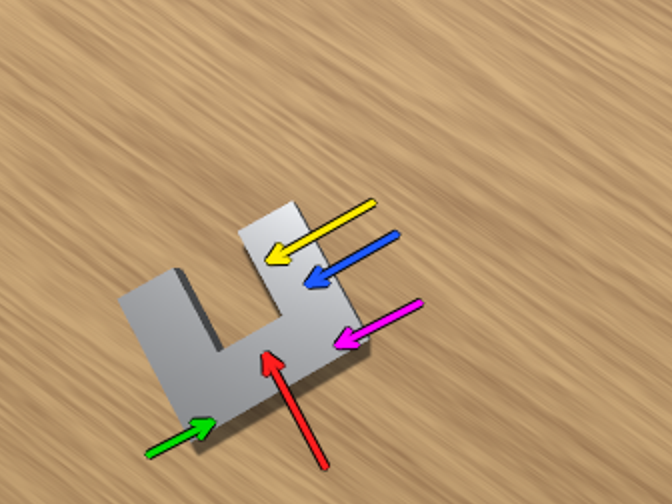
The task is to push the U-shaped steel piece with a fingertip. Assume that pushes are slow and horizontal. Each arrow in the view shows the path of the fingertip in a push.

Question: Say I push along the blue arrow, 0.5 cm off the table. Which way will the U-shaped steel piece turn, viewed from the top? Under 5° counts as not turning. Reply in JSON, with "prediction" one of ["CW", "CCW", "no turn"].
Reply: {"prediction": "no turn"}
